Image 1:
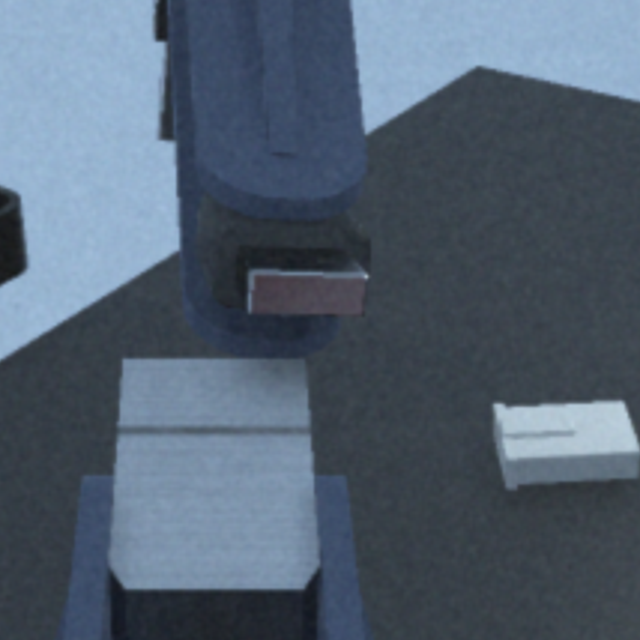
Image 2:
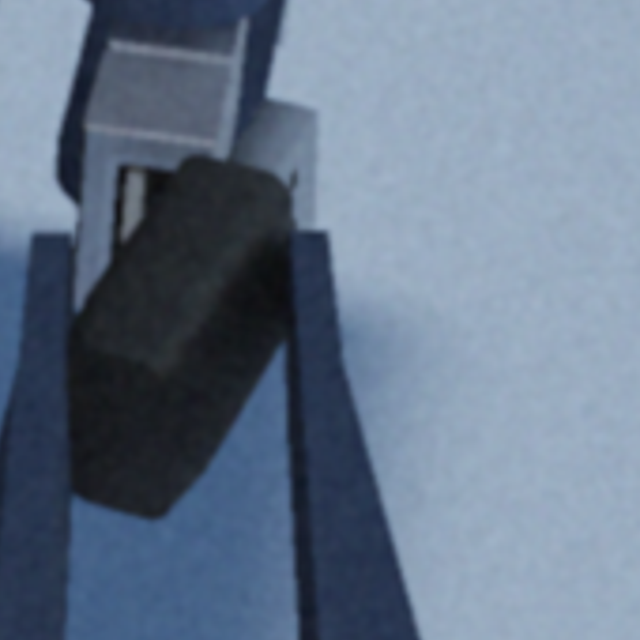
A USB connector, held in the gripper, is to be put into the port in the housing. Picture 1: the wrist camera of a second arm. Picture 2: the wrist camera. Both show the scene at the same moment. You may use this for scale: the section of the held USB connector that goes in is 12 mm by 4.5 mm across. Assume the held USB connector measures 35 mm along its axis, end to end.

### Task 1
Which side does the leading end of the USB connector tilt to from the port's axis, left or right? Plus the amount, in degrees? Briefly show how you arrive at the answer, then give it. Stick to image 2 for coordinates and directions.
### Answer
Leading end at (292, 161)
30 mm back along its center line: (144, 388)
If it were straight, that would be at (259, 381)
The difference has a component of 111.5 px left
At about 13.89 px/mm, that's 111.5 / 13.89 = 8.0 mm
Its rear end leans asin(8.0 / 30) = 15° that way, so its leading end points right
Final answer: right, 15°
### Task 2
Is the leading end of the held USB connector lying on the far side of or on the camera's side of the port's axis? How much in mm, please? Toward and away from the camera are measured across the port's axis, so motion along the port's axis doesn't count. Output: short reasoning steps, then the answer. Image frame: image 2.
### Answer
Image 2: leading end at (292, 161), port at (141, 228)
Image 1: leading end at (308, 294), port at (214, 401)
Let g be the gap along the axis, d the offset away from image 2's camera, and s the offset to the right in image 2
s ≈ 11.2 mm
In image 2 it looks -8.0 mm out along the axis: 0.56 g + 0.83 d - 0.04 s = -8.0
In image 1 it looks 9.5 mm across the axis (right is positive): -1.0 d - 0.07 s = 9.5
Solving: g = 1.8 mm, d = -10.3 mm
Final answer: camera's side, 10.3 mm
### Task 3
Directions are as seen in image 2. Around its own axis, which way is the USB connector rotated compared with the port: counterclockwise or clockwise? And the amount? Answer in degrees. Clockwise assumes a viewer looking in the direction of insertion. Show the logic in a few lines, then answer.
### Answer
Across its leading end, its midline runs from (266, 155) to (318, 168)
Matched to the port, that would run from (266, 153) to (317, 169)
So it's rolled about 4° counterclockwise
Final answer: counterclockwise, 4°
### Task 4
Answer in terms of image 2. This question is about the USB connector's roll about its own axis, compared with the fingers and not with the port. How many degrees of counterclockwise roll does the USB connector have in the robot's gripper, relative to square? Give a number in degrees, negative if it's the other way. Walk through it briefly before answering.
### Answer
Across its leading end, its midline runs from (266, 155) to (318, 168)
Square in the fingers, that would run from (266, 155) to (318, 168)
So it's rolled about 0°
Final answer: 0
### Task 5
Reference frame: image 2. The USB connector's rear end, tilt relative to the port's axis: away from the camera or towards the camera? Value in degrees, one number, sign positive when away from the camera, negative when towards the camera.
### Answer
+7
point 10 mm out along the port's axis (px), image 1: (214, 351)
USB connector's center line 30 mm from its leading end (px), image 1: (270, 232)
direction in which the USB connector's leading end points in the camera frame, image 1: [0.10, 0.30, -0.95]
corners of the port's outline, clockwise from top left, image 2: (117, 161), (176, 169), (164, 292), (106, 285)
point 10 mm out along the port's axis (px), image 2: (125, 295)
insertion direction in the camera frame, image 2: [0.12, -0.52, 0.85]
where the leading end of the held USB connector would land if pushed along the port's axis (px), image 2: (293, 151)
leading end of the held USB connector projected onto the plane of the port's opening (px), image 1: (308, 302)
